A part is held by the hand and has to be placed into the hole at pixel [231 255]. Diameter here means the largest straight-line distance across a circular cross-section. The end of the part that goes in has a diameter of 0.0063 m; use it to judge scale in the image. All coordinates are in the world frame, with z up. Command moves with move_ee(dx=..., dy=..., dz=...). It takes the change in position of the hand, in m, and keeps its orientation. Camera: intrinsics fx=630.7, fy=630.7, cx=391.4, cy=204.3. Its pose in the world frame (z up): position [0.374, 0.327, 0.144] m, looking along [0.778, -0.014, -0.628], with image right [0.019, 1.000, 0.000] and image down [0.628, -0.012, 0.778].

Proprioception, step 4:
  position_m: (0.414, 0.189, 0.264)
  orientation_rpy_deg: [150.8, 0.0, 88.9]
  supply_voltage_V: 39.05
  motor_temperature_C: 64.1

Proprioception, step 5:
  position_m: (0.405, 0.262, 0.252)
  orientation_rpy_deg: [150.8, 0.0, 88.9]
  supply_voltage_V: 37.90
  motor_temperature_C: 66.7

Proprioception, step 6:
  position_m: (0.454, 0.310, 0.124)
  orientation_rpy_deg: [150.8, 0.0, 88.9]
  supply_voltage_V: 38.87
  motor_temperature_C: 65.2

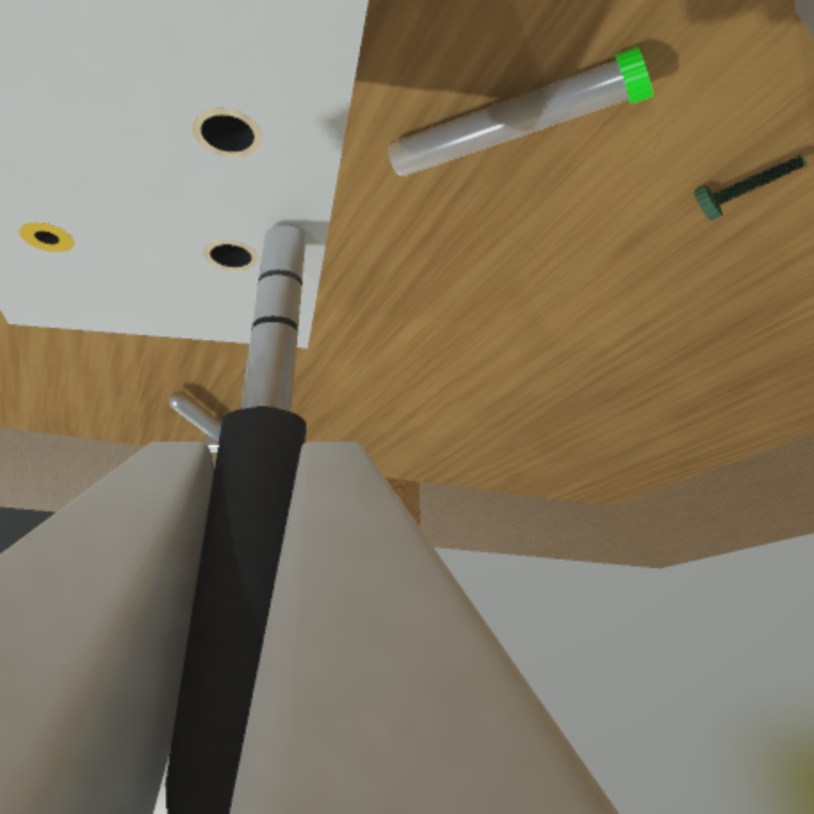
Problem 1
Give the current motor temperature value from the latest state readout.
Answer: 65.2 C

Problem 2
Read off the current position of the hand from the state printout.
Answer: (0.454, 0.310, 0.124)

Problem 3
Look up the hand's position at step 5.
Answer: (0.405, 0.262, 0.252)

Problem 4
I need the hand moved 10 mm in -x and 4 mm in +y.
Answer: move_ee(dx=-0.010, dy=0.004, dz=0.000)

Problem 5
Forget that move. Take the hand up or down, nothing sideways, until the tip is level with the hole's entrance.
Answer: move_ee(dx=0.000, dy=0.000, dz=0.000)
